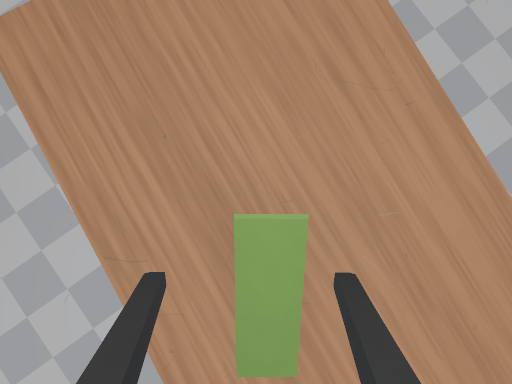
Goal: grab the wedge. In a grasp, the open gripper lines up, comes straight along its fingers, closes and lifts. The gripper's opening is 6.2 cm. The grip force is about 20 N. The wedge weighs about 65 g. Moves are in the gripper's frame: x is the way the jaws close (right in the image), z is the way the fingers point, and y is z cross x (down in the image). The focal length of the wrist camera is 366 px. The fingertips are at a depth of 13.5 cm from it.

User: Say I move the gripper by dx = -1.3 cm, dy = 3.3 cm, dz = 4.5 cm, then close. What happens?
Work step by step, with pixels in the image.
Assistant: Open fingertips: [164, 275] and [284, 276]
Their height above the table: 1.4 cm
Way in: a finger hits the wedge at [286, 301].
Answer: A finger hits the wedge on the way in.
